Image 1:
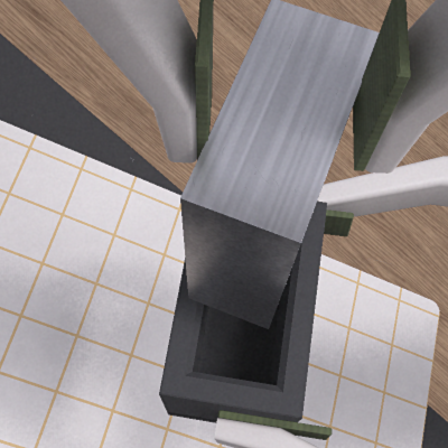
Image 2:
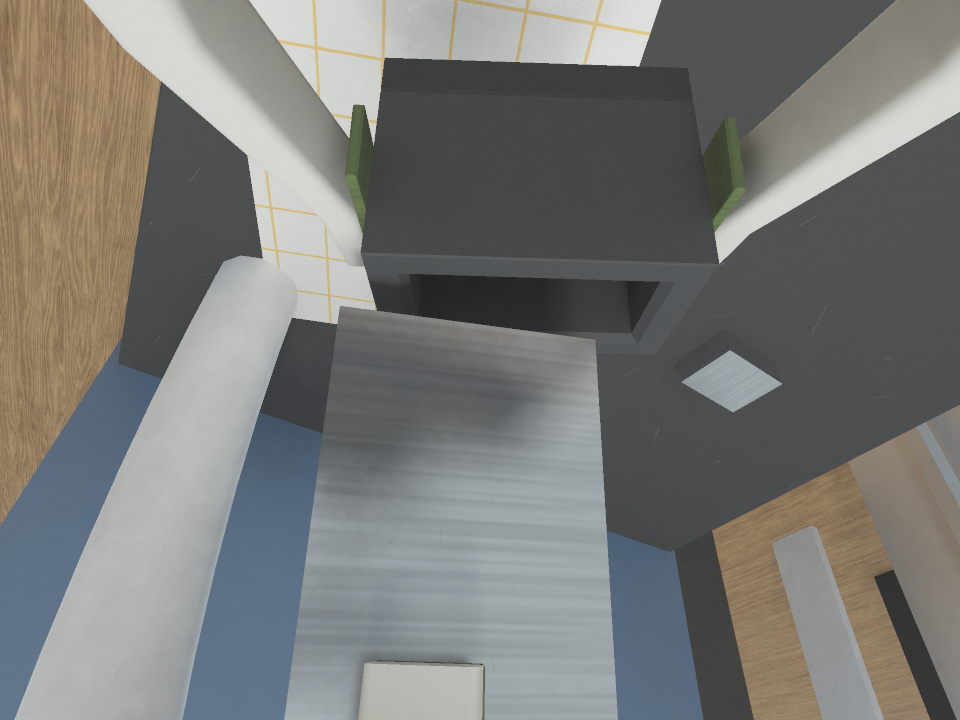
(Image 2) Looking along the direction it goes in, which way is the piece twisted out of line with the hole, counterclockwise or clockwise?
It's twisted 12° clockwise out of line.

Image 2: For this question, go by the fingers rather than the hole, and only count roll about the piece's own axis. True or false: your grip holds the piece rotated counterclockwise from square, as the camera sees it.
False

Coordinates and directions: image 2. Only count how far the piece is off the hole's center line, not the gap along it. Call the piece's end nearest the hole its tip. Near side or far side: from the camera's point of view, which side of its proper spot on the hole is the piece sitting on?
Near side

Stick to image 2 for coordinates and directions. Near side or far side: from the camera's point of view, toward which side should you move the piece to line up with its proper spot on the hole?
Far side

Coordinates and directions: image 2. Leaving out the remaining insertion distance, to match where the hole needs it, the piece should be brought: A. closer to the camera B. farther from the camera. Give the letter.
B

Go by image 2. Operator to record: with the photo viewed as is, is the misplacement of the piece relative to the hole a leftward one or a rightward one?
Leftward
